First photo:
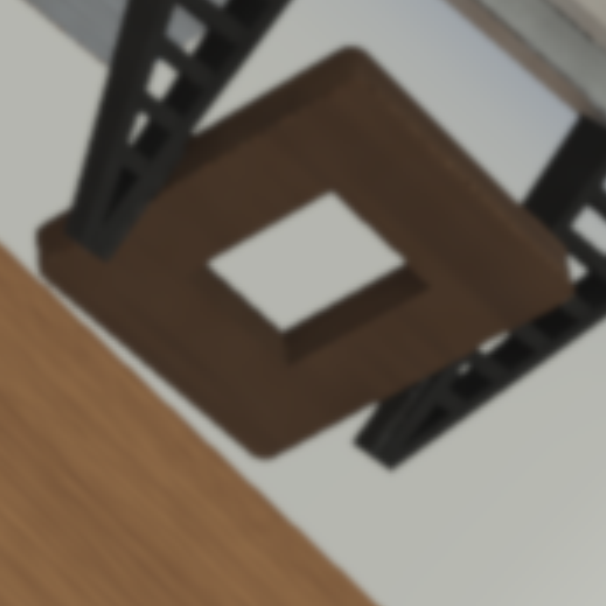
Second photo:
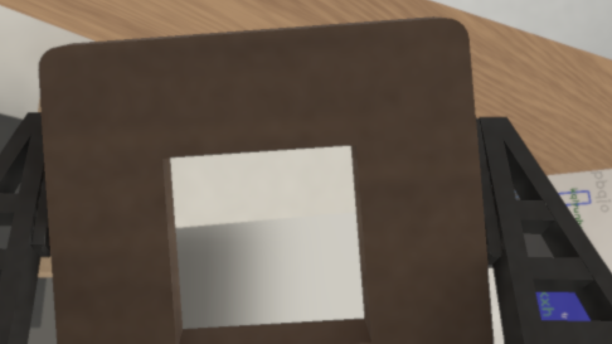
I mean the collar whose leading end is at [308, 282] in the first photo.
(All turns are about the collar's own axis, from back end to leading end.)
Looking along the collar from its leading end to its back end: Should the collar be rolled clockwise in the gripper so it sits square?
no

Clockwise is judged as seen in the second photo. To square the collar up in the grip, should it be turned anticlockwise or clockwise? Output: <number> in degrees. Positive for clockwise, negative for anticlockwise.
5
